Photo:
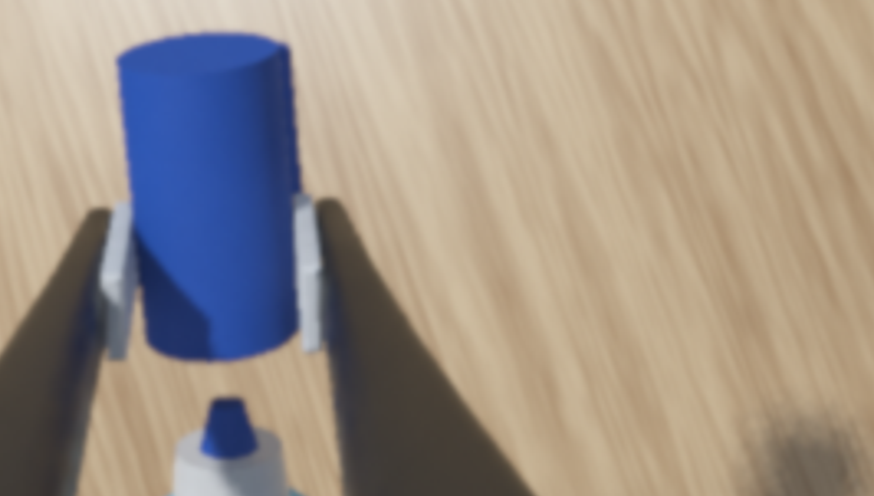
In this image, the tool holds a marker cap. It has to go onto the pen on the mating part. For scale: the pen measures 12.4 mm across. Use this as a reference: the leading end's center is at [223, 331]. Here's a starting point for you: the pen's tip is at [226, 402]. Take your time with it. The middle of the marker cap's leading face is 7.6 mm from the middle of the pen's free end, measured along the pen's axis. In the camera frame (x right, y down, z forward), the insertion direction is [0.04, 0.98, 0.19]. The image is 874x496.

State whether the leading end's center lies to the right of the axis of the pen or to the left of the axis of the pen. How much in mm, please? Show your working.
Leading end at [223, 331], pen at [226, 402]
Gap along the axis ≈ 7.6 mm
Pushed straight on, it lands at [227, 401]
Its miss has a component of 0.0 px to the right
Scale that way ≈ 9.7 px/mm
Offset = 0.0 / 9.7 = 0.0 mm
So: 0.0 mm
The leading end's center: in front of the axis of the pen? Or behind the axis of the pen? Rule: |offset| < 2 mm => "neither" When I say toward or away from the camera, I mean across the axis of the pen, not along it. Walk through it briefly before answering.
Leading end at [223, 331], pen at [226, 402]
Gap along the axis ≈ 7.6 mm
Pushed straight on, it lands at [227, 401]
Its miss has a component of 0.5 px away from the viewer
Scale that way ≈ 3.96 px/mm
Offset = 0.5 / 3.96 = 0.1 mm
So: neither
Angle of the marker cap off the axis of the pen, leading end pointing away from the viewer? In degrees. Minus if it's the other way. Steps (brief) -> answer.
If it were straight, the marker cap would be seen about 68° from end-on
It's seen about 67° from end-on
Its tail end leans 68 - 67 = 1° toward the viewer, so its leading end points away from the viewer
So: +1
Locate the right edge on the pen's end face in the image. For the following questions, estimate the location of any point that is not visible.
[244, 401]
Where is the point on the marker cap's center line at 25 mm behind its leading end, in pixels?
[201, 97]
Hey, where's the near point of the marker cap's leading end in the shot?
[225, 364]
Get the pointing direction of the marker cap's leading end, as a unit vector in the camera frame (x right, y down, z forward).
[0.09, 0.97, 0.21]
